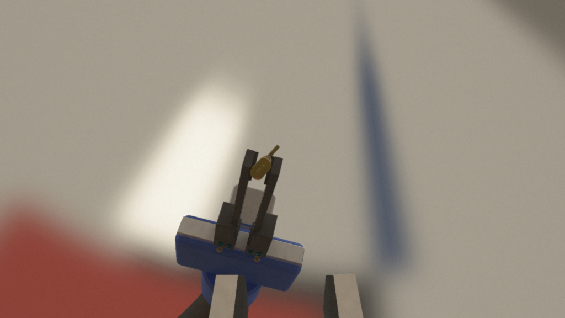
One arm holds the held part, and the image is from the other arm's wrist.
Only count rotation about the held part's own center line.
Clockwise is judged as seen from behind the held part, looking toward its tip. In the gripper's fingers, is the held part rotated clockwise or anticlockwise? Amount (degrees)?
27° anticlockwise

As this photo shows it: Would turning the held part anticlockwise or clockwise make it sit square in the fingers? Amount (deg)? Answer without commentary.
27° anticlockwise

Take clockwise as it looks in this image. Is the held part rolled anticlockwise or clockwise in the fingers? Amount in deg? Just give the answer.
27° clockwise

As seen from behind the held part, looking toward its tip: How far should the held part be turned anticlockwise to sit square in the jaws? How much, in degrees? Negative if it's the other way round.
-27
